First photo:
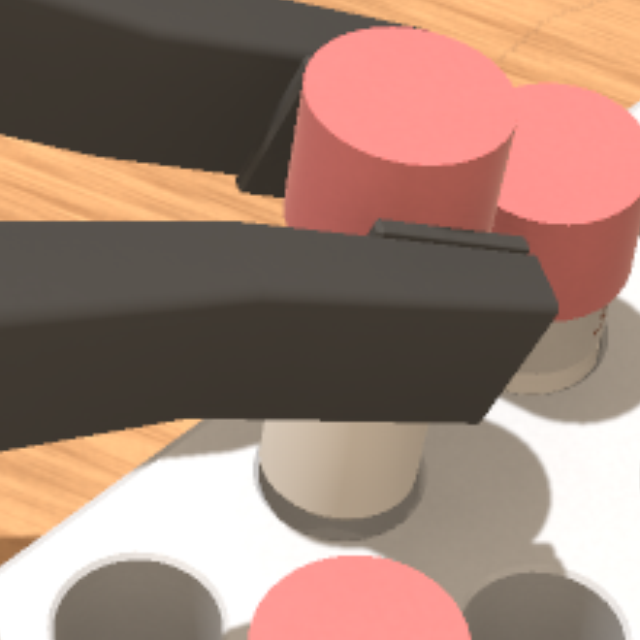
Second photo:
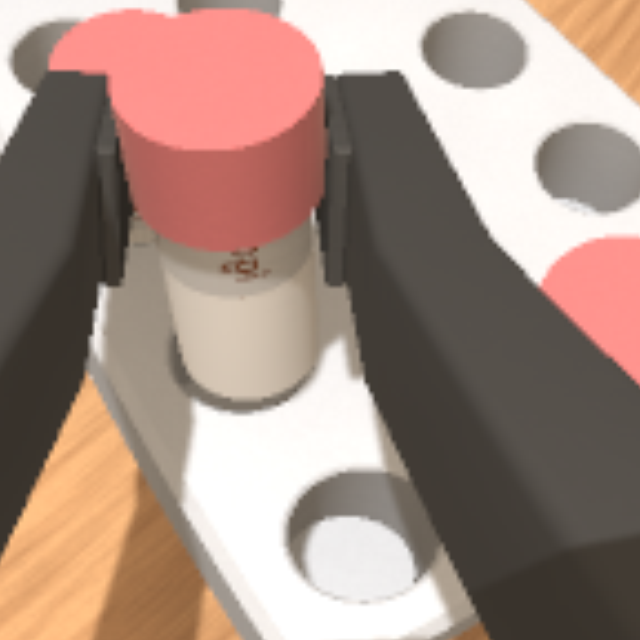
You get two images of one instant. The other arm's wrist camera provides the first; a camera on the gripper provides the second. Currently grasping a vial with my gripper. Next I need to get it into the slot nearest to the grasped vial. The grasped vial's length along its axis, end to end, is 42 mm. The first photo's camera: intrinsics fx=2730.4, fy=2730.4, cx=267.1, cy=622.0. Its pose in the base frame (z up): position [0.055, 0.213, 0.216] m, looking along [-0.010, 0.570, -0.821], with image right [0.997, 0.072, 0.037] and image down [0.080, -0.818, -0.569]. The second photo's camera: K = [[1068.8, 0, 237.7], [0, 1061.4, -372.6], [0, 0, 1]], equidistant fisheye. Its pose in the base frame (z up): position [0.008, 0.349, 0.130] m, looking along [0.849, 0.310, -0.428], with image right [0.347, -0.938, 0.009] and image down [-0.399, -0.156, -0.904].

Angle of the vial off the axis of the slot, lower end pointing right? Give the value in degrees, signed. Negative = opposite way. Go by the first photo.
-4.2
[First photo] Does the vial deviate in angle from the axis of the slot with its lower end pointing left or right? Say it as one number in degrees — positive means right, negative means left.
-4.2
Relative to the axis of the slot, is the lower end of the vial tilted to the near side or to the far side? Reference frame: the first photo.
Near side
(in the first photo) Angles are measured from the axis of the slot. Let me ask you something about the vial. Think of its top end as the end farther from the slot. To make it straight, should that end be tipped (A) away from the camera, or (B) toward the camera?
B
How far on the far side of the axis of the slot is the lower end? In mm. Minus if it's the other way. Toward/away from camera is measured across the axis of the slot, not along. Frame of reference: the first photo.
-1.2
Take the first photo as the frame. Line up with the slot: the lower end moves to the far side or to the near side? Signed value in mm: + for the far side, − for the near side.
1.2
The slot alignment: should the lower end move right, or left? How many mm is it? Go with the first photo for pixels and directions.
Right, 0.3 mm
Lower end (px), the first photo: [336, 467]
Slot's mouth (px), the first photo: [339, 471]
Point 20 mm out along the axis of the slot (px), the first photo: [353, 326]
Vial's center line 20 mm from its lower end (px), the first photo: [369, 303]
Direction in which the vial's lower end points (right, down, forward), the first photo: [-0.12, 0.65, 0.75]
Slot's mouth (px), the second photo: [240, 350]
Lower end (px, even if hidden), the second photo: [250, 349]
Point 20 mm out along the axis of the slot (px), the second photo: [242, 263]
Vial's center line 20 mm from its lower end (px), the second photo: [236, 240]
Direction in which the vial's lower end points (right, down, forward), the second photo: [0.07, 0.94, 0.33]
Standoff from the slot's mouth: 2.0 mm
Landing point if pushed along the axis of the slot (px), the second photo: [249, 356]
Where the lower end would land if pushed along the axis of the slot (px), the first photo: [335, 481]
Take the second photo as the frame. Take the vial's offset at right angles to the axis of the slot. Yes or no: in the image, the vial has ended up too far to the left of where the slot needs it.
No
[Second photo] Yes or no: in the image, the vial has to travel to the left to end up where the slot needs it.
Yes
